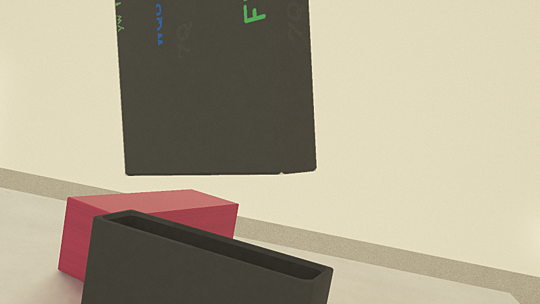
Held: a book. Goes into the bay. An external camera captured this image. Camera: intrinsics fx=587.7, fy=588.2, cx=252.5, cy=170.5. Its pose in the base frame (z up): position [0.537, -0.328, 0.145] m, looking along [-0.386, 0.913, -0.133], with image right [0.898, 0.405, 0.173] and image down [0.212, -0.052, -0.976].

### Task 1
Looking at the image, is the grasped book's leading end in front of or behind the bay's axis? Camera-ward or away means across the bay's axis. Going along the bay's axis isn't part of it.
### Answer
In front
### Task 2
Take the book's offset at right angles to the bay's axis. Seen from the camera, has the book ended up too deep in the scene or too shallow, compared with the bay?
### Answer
Too shallow
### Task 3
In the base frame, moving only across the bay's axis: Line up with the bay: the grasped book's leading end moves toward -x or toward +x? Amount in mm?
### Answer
0 mm
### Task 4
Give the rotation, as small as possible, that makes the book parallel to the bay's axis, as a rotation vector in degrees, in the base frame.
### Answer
[0, 14, 0]
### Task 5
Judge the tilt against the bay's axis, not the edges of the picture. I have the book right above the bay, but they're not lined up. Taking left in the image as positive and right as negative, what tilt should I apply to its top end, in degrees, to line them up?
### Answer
-13°
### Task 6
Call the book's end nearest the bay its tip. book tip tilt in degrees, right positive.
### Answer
13
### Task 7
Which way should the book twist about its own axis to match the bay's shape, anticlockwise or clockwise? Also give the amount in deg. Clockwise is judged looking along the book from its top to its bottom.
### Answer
20° anticlockwise
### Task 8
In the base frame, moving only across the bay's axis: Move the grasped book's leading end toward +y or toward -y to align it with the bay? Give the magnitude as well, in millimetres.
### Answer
8 mm +y
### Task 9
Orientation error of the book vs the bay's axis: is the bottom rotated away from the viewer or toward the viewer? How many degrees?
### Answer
6° toward
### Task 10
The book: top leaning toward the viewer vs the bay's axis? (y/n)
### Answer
No
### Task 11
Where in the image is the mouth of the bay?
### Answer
(210, 241)
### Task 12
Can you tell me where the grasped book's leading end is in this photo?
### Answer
(211, 173)
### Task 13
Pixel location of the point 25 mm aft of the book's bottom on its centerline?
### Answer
(207, 104)
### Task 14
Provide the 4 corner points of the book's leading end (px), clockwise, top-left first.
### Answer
(125, 176), (159, 173), (317, 171), (283, 174)
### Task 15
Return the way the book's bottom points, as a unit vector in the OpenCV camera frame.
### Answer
[0.05, 1.00, 0.04]
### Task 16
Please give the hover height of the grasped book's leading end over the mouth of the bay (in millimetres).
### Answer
27
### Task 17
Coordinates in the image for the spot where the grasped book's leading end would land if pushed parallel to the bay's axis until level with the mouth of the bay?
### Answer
(199, 244)
